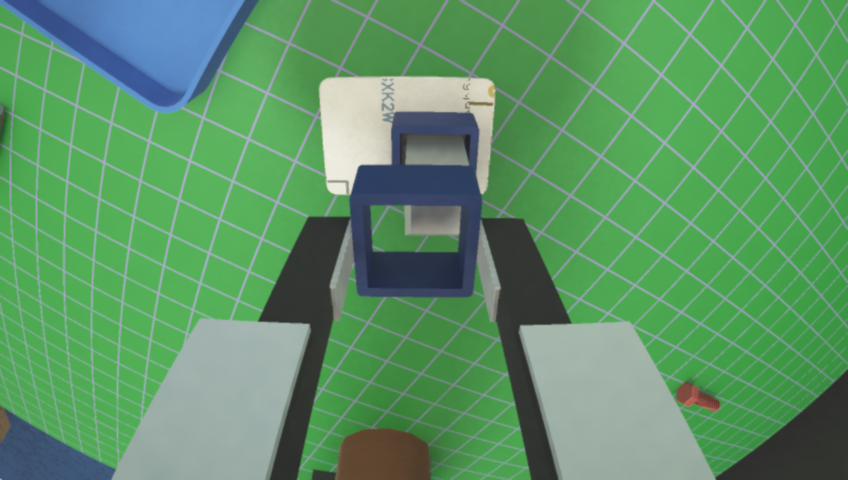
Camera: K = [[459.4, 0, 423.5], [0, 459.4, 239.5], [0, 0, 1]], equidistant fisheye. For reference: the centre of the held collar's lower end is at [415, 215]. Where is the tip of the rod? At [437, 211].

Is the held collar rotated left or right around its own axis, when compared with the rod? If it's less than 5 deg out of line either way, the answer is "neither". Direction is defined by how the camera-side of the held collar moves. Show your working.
Across its leading end, its midline runs from [360, 214] to [471, 215]
Matched to the rod, that would run from [360, 214] to [471, 215]
So it's rolled about 0°
Answer: neither

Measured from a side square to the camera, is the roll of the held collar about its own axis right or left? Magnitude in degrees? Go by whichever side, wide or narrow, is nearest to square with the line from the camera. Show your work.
Across its leading end, its midline runs from [360, 214] to [471, 215]
Square to the camera, that would run from [360, 214] to [471, 215]
So it's rolled about 0°
Answer: 0 deg

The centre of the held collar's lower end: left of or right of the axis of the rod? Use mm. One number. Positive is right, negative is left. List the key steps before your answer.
Leading end at [415, 215], rod at [437, 211]
Gap along the axis ≈ 9.6 mm
Pushed straight on, it lands at [415, 199]
Its miss has a component of 21.5 px left
Scale that way ≈ 3.21 px/mm
Offset = 21.5 / 3.21 = 6.7 mm
Answer: -6.7

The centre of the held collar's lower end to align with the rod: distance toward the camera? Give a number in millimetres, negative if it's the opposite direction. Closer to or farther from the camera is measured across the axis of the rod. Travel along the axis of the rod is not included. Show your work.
Leading end at [415, 215], rod at [437, 211]
Gap along the axis ≈ 9.6 mm
Pushed straight on, it lands at [415, 199]
Its miss has a component of 12.4 px toward the camera
Scale that way ≈ 2.8 px/mm
Offset = 12.4 / 2.8 = 4.4 mm
Answer: -4.4

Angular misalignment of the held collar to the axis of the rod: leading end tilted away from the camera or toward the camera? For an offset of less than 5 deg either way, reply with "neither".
neither

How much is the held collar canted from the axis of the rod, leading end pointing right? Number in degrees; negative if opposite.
0
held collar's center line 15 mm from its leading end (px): [415, 244]
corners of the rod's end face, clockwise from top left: [410, 186], [466, 187], [462, 234], [410, 233]
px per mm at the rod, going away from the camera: 2.8
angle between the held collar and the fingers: 6 deg
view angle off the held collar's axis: 31 deg
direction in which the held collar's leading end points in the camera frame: [-0.01, -0.56, 0.83]
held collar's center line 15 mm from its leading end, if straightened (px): [415, 243]
